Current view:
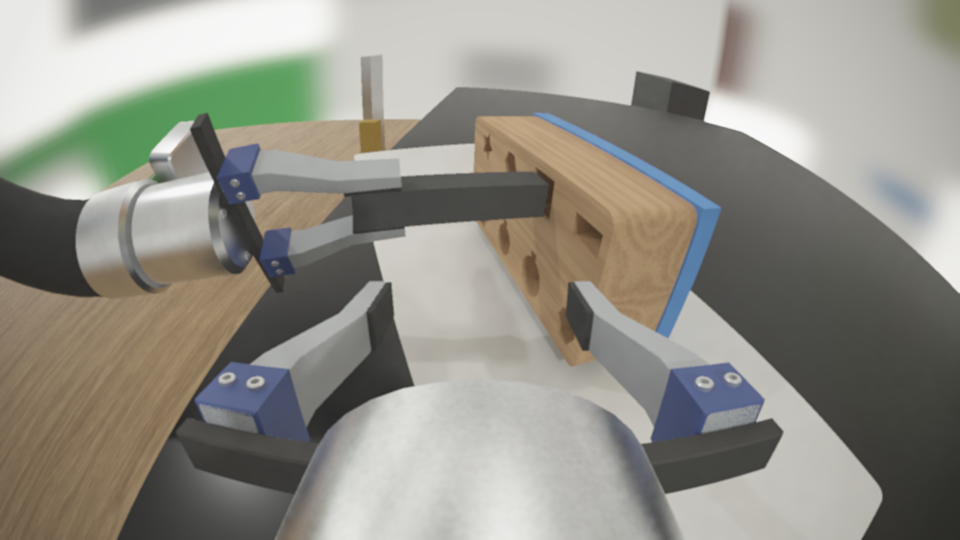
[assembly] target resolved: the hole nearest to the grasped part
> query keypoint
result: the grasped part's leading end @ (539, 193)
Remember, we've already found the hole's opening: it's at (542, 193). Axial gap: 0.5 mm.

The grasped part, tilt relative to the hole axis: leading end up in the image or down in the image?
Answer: Down
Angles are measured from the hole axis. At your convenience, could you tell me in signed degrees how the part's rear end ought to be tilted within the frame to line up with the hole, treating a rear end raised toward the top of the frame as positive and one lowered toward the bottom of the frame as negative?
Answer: -2°
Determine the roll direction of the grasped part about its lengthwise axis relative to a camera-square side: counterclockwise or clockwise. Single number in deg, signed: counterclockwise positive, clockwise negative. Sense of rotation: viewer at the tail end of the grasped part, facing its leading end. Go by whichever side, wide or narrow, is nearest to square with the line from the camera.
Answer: -25
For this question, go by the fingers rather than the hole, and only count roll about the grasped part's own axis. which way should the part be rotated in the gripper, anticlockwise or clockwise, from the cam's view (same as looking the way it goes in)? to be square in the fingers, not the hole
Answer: clockwise
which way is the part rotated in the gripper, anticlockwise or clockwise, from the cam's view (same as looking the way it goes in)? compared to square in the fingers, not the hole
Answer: anticlockwise
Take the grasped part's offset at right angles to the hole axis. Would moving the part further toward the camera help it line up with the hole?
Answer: Yes
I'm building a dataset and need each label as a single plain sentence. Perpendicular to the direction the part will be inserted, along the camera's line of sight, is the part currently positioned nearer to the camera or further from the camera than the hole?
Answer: It is positioned further from the camera.
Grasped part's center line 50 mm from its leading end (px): (455, 197)
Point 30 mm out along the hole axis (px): (492, 197)
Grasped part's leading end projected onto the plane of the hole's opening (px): (540, 193)
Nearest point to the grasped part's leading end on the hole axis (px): (541, 193)
